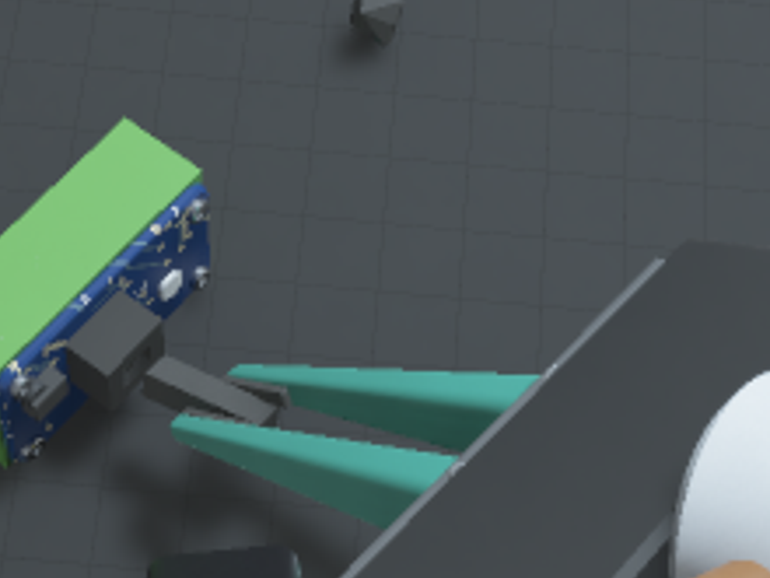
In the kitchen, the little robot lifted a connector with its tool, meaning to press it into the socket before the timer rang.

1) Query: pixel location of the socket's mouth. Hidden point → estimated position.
(137, 366)
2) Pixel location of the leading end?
(152, 374)
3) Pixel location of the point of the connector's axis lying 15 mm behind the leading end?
(209, 401)
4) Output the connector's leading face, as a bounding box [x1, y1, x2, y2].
[141, 354, 164, 395]
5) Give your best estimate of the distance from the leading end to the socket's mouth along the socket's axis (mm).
6.0
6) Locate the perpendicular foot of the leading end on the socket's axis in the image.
(156, 380)
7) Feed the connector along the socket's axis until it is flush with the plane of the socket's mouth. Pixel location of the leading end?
(132, 360)
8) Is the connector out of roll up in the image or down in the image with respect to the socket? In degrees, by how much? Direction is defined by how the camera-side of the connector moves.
Can't tell exactly from this view: somewhere between 43.0° up and 2.0° up. A closer look or another angle would help.
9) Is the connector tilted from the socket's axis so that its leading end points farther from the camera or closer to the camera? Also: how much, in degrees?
0.5° closer
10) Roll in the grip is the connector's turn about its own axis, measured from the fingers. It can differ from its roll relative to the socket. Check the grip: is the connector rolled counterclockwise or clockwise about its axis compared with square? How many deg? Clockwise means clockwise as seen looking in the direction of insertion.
Hard to tell from this view: somewhere between 35.0° clockwise and 7.0° counterclockwise. A closer look or another angle would help.
